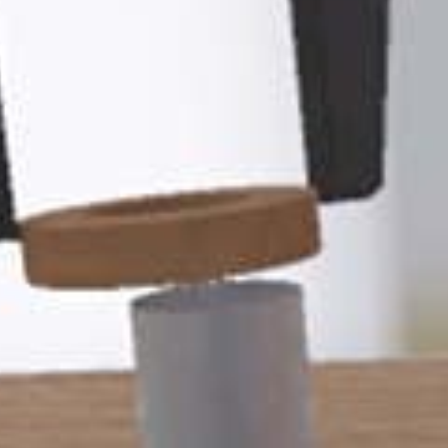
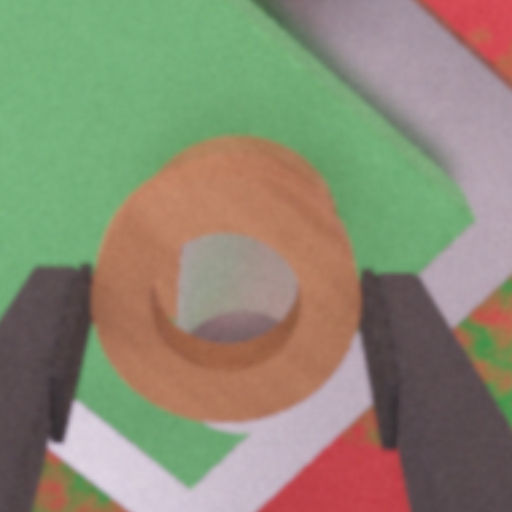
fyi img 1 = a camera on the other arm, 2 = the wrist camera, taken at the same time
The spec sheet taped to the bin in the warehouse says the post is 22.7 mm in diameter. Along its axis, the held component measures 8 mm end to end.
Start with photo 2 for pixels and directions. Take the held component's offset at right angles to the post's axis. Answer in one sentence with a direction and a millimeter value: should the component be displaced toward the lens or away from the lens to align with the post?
It should be displaced 18.2 mm away from the lens.

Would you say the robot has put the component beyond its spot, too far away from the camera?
No
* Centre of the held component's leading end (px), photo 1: (174, 265)
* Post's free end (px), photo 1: (215, 295)
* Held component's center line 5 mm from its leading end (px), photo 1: (170, 229)
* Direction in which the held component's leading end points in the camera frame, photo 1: [0.10, 0.98, 0.15]
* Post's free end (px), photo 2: (242, 372)
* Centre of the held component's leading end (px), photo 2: (226, 277)
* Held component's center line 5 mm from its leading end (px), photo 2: (225, 292)
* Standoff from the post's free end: 1.7 mm
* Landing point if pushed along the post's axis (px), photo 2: (226, 272)
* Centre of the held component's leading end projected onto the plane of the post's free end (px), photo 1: (175, 277)

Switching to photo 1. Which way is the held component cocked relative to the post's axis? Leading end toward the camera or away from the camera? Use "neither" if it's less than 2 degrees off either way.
neither

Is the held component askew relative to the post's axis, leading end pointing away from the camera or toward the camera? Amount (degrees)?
1 degree toward
